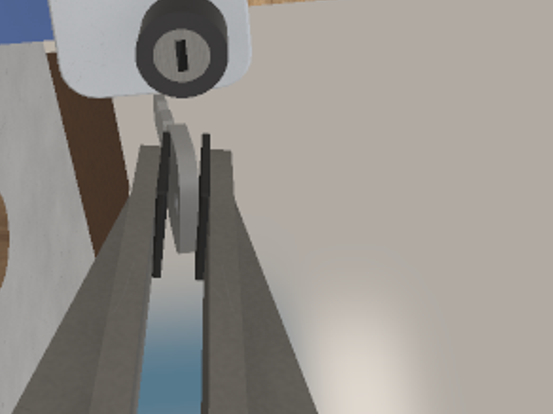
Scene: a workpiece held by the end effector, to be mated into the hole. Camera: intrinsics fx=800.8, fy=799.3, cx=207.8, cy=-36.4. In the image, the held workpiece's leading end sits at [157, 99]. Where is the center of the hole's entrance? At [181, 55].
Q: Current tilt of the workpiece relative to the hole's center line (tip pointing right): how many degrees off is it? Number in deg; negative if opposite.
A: -10
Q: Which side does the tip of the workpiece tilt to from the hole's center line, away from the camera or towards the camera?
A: away
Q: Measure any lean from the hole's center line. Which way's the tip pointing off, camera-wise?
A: Away from the camera.
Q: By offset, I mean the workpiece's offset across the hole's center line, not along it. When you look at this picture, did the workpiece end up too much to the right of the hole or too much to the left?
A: left
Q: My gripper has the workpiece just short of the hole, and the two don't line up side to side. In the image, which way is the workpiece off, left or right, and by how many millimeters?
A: Left, 4 mm
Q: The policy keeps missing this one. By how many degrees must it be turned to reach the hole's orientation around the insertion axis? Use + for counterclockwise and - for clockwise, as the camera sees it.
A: 6°
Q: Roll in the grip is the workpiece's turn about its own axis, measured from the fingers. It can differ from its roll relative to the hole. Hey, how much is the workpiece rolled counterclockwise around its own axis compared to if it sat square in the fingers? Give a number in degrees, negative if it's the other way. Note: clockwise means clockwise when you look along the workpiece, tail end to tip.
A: +4
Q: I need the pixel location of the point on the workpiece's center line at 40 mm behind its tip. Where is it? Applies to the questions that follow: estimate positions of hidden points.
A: [186, 204]
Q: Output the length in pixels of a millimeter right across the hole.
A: 4.2
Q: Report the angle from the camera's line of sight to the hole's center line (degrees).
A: 24 degrees
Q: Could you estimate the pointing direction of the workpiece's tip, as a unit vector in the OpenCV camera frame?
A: [-0.17, -0.26, 0.95]
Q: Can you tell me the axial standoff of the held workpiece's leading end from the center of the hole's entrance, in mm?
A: 24 mm
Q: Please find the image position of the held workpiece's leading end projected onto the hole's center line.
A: [177, 101]
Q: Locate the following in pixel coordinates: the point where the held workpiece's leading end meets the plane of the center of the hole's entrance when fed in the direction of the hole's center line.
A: [164, 53]
